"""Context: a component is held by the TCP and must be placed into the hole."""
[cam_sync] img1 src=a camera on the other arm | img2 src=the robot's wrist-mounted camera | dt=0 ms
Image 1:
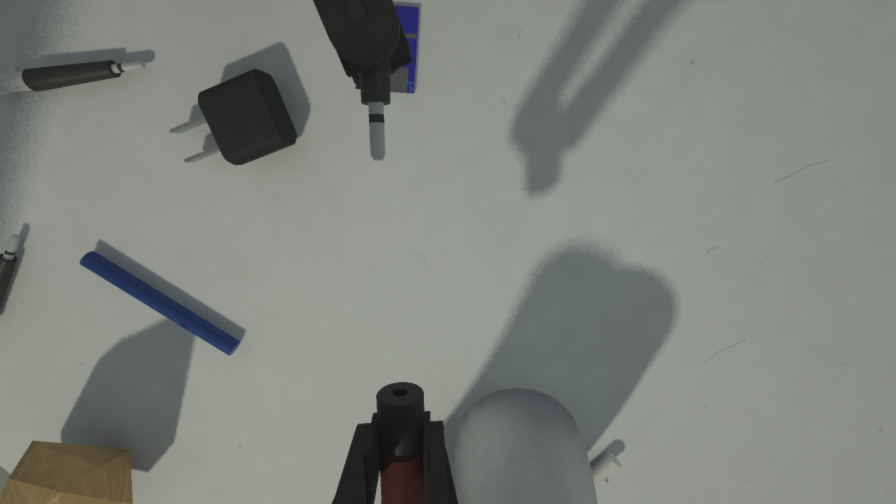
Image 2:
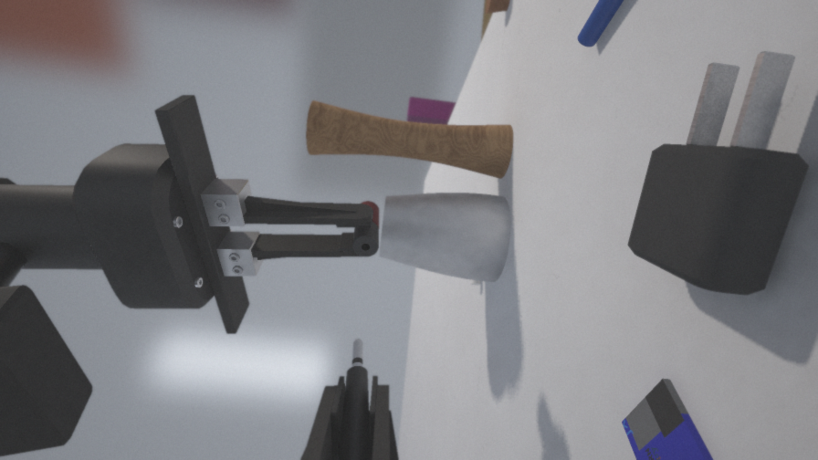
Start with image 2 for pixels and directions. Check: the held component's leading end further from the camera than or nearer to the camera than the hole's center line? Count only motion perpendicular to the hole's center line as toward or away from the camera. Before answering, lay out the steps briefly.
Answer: Image 2: tip at [358, 340], hole at [365, 247]
Image 1: tip at [378, 160], hole at [400, 392]
Let g be the gap along the axis, d the offset away from image 2's camera, and s the offset to the right in image 2
s ≈ -0.4 mm
In image 2 it looks 32.3 mm out along the axis: 0.58 g + 0.82 d = 32.3
In image 1 it looks 52.9 mm out along the axis: 0.88 g - 0.09 d + 0.46 s = 52.9
Solving: g = 60.0 mm, d = -3.1 mm
Answer: nearer
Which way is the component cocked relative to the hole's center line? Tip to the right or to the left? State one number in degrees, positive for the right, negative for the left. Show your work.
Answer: Tip at [358, 340]
30 mm back along its center line: [355, 423]
If it were straight, that would be at [352, 423]
The difference has a component of 3.4 px to the right
At about 3.59 px/mm, that's 3.4 / 3.59 = 0.9 mm
Its rear end leans asin(0.9 / 30) = 2° that way, so its tip points to the left
Answer: -2
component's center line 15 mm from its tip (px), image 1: [375, 94]
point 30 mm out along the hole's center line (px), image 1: [395, 282]
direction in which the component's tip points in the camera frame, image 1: [0.02, 0.99, 0.15]
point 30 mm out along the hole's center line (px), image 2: [362, 289]
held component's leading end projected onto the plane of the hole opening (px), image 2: [365, 241]
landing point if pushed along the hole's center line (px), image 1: [388, 393]
